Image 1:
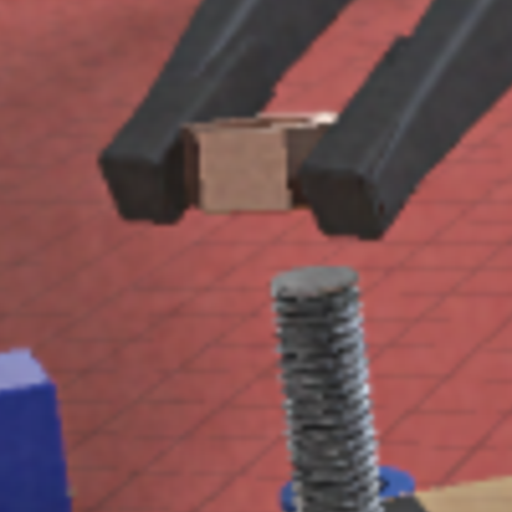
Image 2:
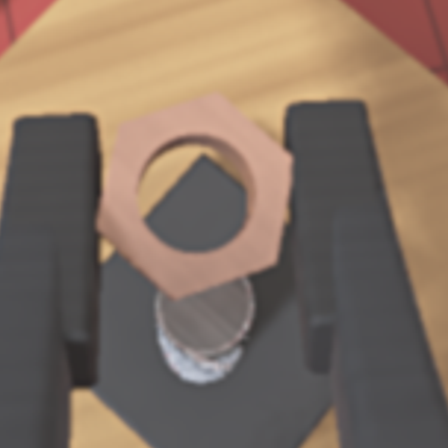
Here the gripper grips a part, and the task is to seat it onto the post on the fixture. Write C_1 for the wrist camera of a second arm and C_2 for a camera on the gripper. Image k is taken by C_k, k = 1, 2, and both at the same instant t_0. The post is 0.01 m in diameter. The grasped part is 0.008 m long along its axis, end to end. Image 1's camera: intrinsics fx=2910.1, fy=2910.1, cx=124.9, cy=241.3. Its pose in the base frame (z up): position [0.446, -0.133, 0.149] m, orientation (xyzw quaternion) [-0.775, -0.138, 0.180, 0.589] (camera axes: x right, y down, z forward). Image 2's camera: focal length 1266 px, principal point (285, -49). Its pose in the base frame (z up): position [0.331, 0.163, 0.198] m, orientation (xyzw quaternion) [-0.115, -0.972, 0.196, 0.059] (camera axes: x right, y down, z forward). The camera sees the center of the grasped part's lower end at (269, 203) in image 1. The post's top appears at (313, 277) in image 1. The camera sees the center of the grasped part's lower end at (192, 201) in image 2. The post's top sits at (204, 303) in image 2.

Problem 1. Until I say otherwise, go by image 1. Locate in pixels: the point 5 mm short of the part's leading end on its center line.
(266, 156)
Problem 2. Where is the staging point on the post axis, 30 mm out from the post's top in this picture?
(284, 3)
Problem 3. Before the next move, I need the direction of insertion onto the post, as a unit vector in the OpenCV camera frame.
[0.12, 0.96, 0.24]
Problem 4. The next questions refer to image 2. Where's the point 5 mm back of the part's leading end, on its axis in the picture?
(195, 196)
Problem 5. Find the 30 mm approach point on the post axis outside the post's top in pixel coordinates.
(209, 250)
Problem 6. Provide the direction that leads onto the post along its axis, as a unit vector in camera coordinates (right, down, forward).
[-0.07, 0.39, 0.92]
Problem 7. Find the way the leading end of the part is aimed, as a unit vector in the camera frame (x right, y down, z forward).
[-0.11, 0.28, 0.95]
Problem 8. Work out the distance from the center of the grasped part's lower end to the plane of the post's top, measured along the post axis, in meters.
0.010
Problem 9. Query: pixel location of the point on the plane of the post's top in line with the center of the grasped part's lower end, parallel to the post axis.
(192, 223)
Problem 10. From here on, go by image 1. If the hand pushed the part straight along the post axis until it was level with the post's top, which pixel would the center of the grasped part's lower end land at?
(280, 298)
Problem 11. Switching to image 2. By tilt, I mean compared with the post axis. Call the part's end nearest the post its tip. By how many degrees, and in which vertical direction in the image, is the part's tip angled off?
7° up
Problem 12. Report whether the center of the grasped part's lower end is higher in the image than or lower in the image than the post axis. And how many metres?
0.008 m higher
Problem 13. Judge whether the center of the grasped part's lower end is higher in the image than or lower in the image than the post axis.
Higher
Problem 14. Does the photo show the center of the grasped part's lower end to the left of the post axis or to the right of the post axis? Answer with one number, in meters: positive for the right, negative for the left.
-0.001
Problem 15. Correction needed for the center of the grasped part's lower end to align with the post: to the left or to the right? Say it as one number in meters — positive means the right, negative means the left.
0.001
